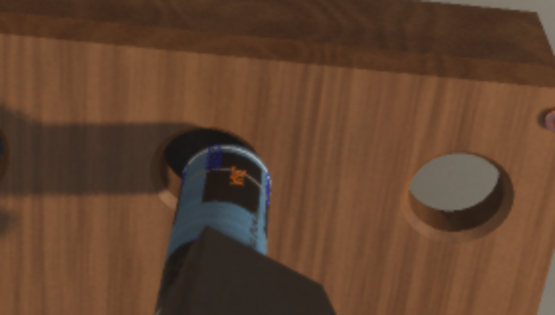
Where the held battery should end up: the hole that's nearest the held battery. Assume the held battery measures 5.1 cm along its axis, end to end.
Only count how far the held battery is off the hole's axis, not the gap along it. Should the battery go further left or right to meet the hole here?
left
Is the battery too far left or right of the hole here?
right
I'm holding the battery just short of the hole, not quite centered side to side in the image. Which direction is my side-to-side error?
Rightward.
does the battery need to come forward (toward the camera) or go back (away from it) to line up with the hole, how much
back, 4.3 mm
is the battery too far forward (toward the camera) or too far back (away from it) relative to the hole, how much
too far forward, 4.3 mm
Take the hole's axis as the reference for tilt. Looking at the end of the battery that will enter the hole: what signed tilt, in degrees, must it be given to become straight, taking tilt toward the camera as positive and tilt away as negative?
4°
